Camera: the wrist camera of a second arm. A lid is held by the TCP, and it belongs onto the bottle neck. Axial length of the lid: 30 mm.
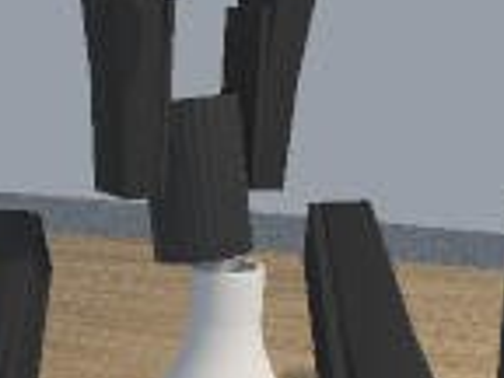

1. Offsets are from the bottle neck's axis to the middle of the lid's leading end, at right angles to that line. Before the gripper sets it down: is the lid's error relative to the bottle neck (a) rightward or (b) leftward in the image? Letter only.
b

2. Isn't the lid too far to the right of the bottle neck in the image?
No

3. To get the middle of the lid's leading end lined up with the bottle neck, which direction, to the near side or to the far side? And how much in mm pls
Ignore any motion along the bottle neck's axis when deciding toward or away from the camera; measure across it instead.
Can't tell exactly from this view: probably between 4.0 mm to the near side and 8.0 mm to the far side. I'd look again from closer, or from another side.

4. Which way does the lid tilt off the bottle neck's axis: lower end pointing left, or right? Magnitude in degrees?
Right, 10°

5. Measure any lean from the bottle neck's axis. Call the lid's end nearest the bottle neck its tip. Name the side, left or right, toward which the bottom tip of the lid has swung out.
right

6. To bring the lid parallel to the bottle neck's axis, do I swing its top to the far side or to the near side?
Near side

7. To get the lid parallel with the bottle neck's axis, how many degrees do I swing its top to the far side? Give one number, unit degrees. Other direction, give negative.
-4
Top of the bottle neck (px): [227, 264]
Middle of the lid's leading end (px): [204, 255]
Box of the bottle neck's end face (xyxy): [189, 255, 264, 274]
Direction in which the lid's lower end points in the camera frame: [0.11, 0.98, 0.14]
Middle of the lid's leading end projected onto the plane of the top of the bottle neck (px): [203, 264]
